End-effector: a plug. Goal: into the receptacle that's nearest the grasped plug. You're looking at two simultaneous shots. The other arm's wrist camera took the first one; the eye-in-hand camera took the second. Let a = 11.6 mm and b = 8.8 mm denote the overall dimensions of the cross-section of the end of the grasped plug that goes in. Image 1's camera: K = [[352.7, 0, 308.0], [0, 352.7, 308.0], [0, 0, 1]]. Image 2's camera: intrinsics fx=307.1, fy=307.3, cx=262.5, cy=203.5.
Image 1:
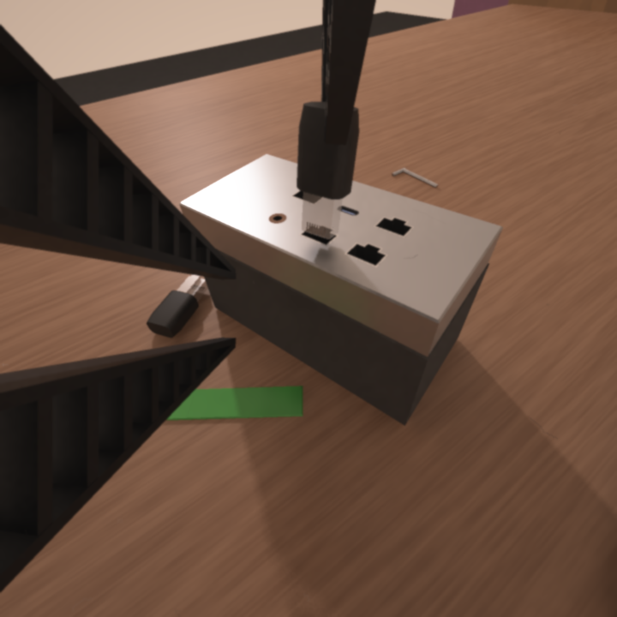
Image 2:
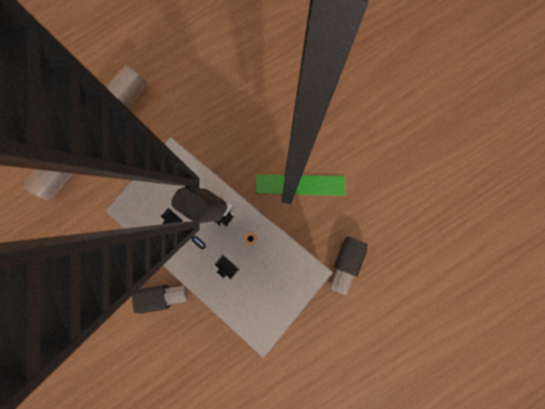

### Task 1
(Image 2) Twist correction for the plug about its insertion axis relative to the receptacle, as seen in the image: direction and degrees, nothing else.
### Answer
clockwise 7°
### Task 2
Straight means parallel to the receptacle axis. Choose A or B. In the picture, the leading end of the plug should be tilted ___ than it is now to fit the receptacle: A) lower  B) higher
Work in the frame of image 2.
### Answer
A
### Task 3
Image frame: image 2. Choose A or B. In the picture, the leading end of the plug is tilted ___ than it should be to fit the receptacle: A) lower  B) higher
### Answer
B
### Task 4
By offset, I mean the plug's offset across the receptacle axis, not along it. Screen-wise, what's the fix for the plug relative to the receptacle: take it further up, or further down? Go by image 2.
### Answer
Take it further down on the screen.
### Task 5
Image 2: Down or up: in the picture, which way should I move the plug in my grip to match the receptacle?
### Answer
down
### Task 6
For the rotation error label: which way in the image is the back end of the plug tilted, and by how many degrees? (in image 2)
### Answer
Left, 7°
